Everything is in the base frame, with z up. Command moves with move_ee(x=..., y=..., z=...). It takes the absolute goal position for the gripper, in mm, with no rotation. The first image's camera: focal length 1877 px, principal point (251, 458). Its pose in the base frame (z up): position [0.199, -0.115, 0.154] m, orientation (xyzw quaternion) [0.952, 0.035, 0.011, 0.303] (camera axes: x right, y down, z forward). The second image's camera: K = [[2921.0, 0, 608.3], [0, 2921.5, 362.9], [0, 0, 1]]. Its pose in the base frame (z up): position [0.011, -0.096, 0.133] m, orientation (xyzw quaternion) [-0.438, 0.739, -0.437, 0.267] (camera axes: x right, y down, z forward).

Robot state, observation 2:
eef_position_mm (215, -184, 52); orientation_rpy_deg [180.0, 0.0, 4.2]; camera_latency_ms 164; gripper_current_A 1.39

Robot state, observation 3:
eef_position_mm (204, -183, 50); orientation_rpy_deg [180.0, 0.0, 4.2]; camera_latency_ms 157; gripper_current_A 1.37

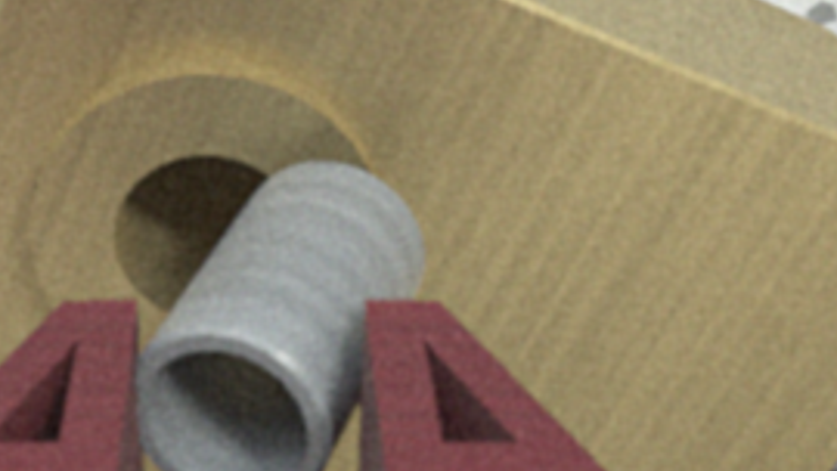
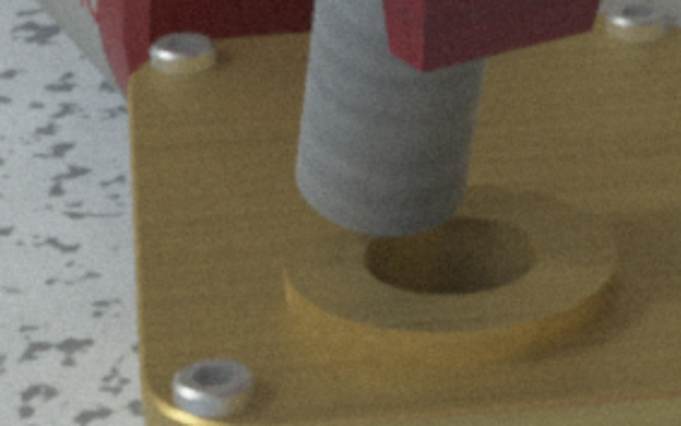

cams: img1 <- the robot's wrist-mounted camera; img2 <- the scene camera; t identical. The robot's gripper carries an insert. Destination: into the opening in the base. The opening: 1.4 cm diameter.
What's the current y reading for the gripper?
-183
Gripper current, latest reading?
1.37 A
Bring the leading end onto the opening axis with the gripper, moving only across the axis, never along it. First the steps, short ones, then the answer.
Now at (204, -183, 50)
Move by (-9, -2, 0)
x: 204 - 9 = 195
y: -183 - 2 = -185
z: 50 + 0 = 50
So: move_ee(x=195, y=-185, z=50)
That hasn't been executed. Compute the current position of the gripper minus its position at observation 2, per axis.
(-11, 1, -2)
